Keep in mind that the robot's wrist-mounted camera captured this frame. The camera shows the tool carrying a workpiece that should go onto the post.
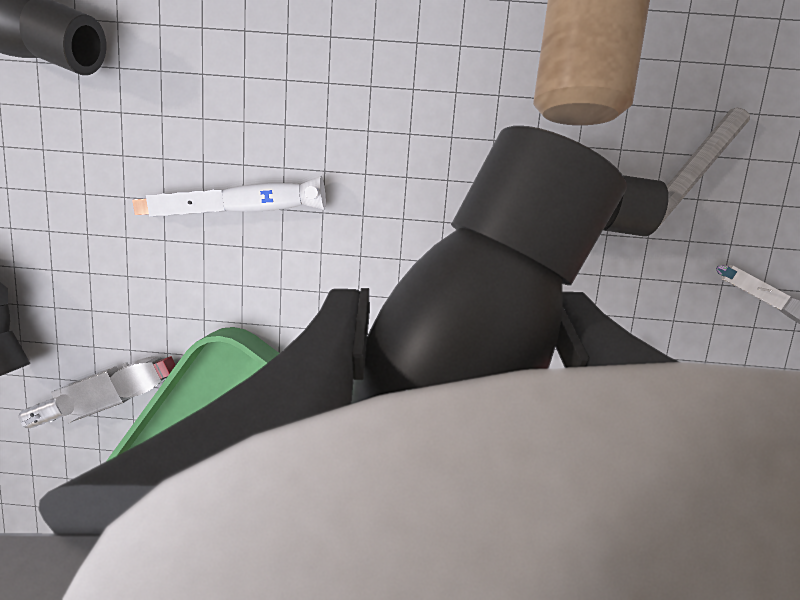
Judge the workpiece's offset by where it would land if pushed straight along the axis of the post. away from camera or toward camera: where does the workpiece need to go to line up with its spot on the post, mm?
toward camera, 4.8 mm
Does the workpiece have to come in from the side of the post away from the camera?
Yes
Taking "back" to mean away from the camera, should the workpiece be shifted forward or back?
forward
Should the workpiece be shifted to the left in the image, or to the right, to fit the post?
It should be shifted to the right.
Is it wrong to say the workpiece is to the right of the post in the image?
Yes
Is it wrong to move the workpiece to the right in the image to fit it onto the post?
No
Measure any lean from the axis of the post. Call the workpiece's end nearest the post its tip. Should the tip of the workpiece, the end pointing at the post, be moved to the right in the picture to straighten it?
No
